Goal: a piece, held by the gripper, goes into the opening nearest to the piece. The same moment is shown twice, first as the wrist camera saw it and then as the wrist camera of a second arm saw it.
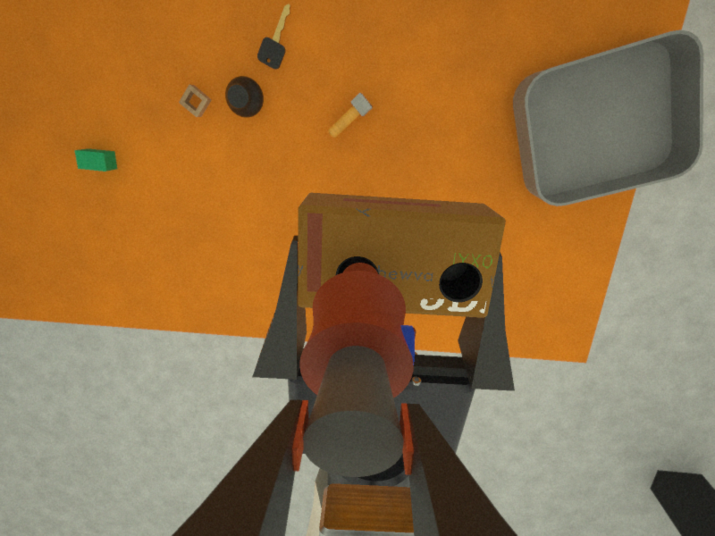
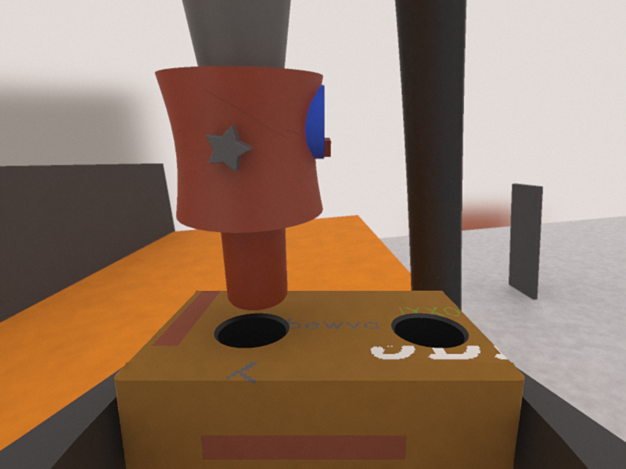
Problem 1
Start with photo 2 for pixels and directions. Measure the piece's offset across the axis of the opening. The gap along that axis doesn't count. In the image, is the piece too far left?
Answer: No
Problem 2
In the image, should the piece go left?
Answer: Yes
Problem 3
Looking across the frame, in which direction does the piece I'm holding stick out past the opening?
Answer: To the right.
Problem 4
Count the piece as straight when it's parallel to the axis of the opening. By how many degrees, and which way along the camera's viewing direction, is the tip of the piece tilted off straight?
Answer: 8° away from the camera
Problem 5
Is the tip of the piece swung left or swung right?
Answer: It's swung right.
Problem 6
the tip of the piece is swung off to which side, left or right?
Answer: right
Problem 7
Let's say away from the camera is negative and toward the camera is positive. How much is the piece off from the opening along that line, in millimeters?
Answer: -2.3 mm
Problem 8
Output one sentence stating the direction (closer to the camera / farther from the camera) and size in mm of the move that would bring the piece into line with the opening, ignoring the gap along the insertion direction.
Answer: Move it 2.3 mm closer to the camera.
